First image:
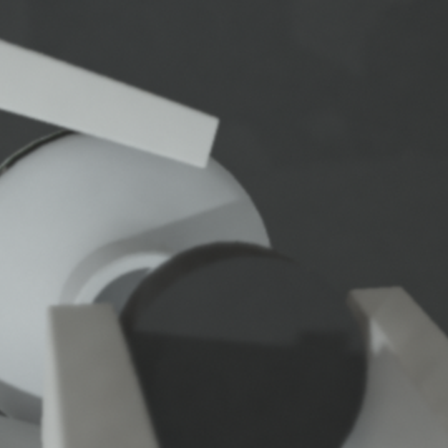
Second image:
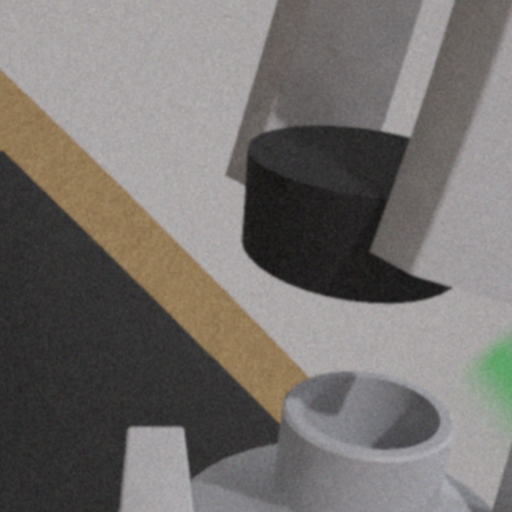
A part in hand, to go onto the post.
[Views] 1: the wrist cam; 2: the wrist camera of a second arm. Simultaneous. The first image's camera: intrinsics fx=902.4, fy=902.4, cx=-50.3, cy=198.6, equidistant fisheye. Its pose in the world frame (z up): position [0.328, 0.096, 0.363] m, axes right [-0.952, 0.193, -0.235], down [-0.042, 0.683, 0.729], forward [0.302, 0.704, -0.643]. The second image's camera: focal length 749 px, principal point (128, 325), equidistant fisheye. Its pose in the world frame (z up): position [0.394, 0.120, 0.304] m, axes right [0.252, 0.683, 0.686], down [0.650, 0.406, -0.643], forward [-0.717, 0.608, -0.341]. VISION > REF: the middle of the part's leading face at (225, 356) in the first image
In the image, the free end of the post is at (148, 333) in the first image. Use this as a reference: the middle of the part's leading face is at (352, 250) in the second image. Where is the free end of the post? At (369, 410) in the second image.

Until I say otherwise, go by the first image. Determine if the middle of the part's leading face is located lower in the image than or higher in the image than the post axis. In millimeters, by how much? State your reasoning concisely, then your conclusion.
Leading end at (225, 356), post at (148, 333)
Gap along the axis ≈ 21.8 mm
Pushed straight on, it lands at (182, 314)
Its miss has a component of 17.9 px up in the image
Scale that way ≈ 6.4 px/mm
Offset = 17.9 / 6.4 = 2.8 mm
So: higher, 2.8 mm

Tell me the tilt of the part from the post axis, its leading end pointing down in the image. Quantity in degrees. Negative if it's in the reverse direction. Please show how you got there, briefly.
Leading end at (225, 356)
10 mm back along its center line: (240, 378)
If it were straight, that would be at (249, 380)
The difference has a component of 2.6 px up in the image
At about 8.06 px/mm, that's 2.6 / 8.06 = 0.3 mm
Its back end leans asin(0.3 / 10) = 2° that way, so its leading end points down in the image
So: 2

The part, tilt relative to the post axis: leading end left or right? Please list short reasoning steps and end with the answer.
Leading end at (225, 356)
10 mm back along its center line: (240, 378)
If it were straight, that would be at (249, 380)
The difference has a component of 8.8 px left
At about 7.93 px/mm, that's 8.8 / 7.93 = 1.1 mm
Its back end leans asin(1.1 / 10) = 6° that way, so its leading end points right
So: right

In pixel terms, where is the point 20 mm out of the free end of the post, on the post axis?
(181, 374)

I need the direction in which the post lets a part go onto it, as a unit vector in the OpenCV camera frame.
[0.00, -0.12, 0.99]

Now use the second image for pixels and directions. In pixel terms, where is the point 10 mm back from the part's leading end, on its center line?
(362, 179)

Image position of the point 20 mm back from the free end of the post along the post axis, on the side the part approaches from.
(389, 275)

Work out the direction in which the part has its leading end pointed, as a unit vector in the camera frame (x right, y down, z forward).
[0.00, 0.86, 0.50]

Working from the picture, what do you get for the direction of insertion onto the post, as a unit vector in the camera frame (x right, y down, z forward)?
[0.00, 0.92, 0.40]

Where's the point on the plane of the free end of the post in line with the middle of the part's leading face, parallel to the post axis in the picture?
(335, 395)

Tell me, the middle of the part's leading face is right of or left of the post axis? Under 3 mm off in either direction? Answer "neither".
left
